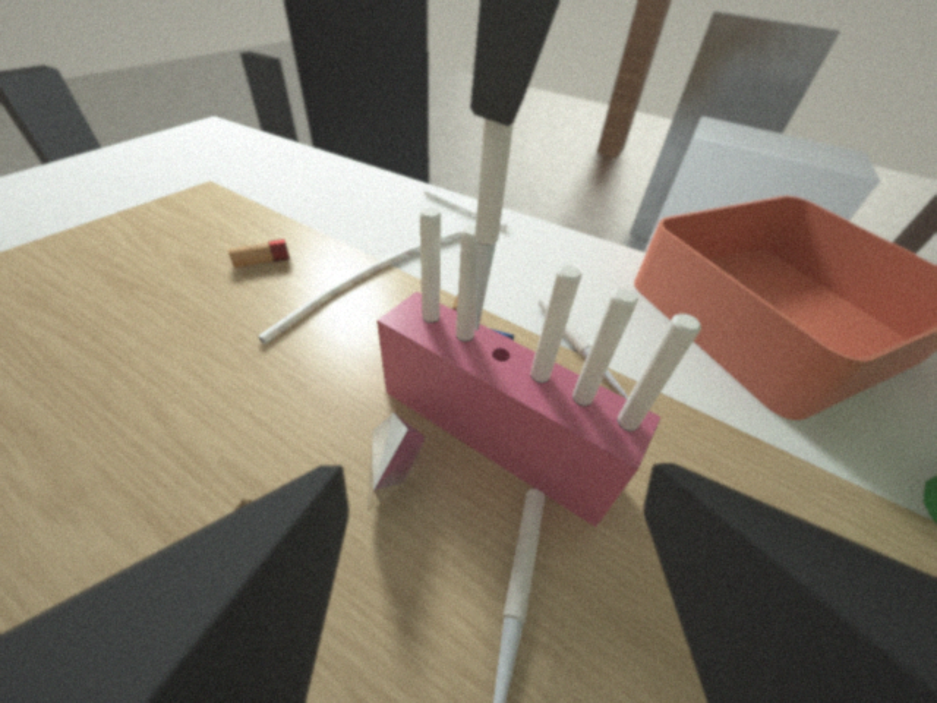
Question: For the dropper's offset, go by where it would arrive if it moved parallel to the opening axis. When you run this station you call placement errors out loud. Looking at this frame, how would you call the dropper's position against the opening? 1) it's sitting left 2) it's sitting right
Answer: 1
